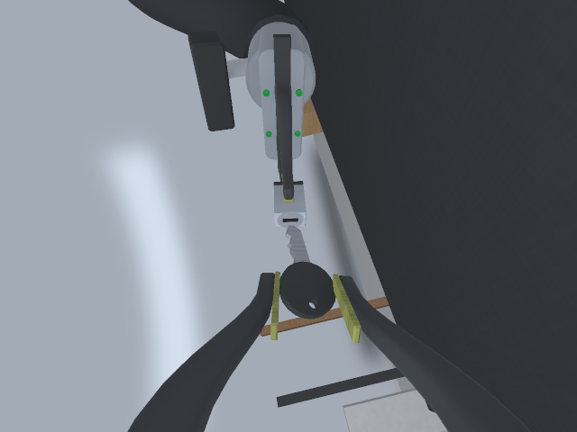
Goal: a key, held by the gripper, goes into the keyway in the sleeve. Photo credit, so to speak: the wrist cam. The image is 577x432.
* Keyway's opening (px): (290, 220)
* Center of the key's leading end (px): (290, 227)
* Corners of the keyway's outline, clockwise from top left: (282, 218), (298, 218), (298, 221), (282, 222)
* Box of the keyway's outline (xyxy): [282, 218, 298, 222]
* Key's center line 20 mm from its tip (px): (300, 263)
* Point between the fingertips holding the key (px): (306, 278)
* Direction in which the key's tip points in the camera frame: [-0.22, -0.78, 0.59]
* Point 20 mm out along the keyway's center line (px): (292, 251)
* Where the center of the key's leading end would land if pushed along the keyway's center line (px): (289, 205)
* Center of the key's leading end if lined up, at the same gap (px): (291, 240)
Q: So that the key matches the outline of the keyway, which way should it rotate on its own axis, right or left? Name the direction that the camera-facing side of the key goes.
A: Left
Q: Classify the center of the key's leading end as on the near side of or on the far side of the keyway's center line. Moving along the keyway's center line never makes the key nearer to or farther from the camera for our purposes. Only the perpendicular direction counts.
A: Near side
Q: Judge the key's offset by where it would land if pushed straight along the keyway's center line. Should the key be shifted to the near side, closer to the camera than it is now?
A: No
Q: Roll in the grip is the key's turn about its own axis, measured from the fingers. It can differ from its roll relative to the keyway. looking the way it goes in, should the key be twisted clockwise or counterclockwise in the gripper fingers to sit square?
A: counterclockwise
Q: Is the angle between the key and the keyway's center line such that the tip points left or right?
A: Left
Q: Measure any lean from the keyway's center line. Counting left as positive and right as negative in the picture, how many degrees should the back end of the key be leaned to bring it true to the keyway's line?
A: 10°
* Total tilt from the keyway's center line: 10°
